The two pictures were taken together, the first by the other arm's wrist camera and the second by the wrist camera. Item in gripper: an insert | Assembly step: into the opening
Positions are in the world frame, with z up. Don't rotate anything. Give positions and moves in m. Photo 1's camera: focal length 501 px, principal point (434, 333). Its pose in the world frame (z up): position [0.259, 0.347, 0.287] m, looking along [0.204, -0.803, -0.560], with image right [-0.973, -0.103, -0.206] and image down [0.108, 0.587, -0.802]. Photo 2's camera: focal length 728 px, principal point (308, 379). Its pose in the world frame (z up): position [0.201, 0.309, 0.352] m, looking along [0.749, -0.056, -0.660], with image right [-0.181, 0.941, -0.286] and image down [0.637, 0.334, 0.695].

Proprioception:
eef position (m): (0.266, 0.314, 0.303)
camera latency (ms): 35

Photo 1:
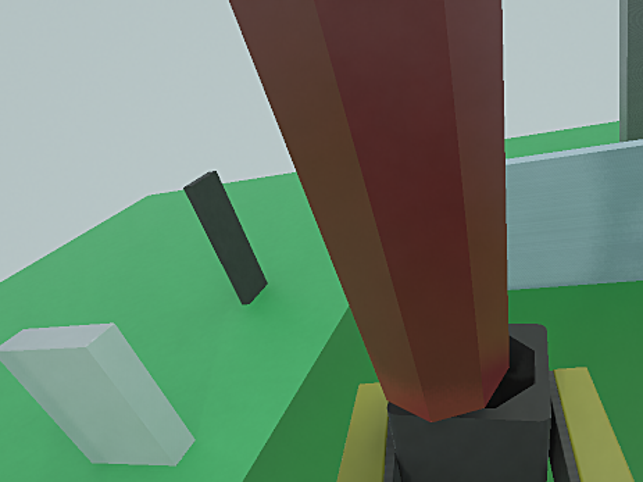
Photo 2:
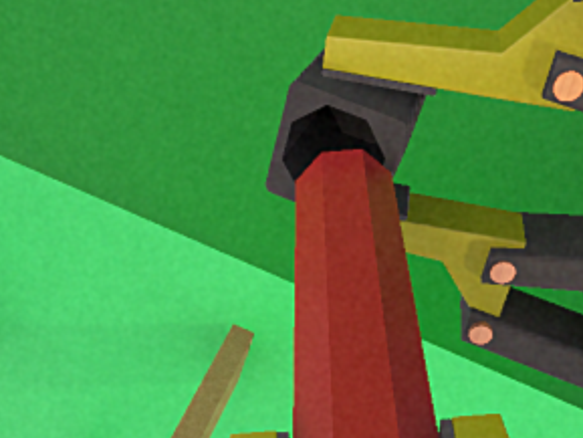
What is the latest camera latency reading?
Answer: 35 ms
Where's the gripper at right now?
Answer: (0.266, 0.314, 0.303)
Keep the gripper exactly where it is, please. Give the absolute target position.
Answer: (0.266, 0.314, 0.303)
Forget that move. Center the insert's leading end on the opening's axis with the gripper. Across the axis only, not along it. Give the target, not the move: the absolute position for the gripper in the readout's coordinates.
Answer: (0.262, 0.310, 0.303)
